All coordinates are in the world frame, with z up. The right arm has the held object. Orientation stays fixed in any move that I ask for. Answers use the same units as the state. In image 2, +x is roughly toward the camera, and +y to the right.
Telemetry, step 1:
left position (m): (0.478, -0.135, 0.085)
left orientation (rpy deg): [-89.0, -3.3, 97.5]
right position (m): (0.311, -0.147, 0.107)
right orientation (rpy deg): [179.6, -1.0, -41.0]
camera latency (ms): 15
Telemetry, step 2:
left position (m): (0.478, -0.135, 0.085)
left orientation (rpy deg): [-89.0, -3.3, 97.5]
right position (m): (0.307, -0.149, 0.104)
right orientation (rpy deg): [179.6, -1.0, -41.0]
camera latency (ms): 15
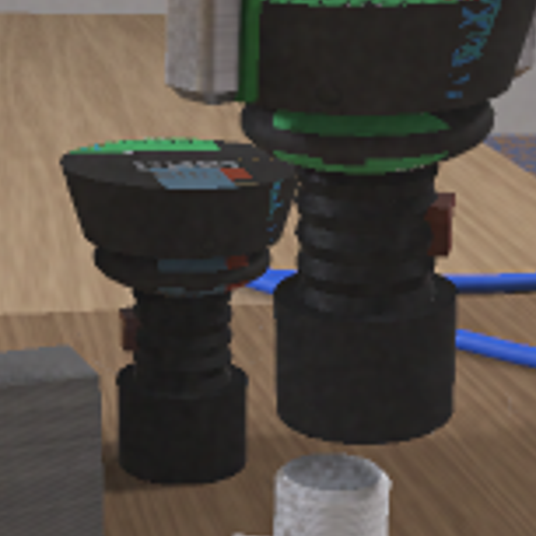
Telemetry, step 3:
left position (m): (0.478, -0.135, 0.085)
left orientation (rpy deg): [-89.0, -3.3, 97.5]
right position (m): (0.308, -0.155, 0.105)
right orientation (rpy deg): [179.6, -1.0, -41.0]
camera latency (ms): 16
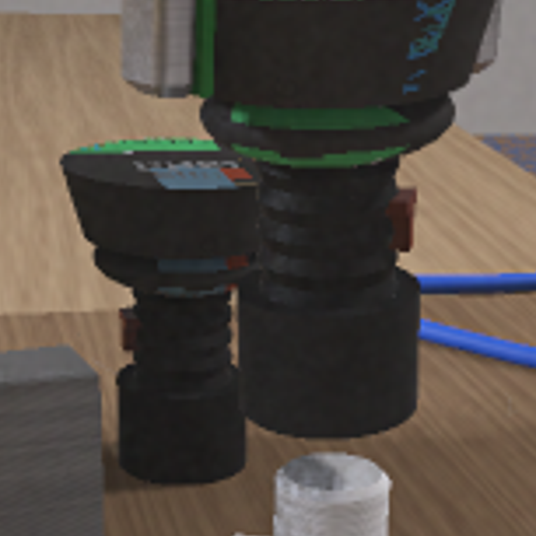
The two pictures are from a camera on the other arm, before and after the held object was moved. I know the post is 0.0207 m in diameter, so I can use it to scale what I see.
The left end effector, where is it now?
(0.478, -0.135, 0.085)
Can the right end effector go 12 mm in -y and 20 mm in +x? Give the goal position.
(0.328, -0.167, 0.105)
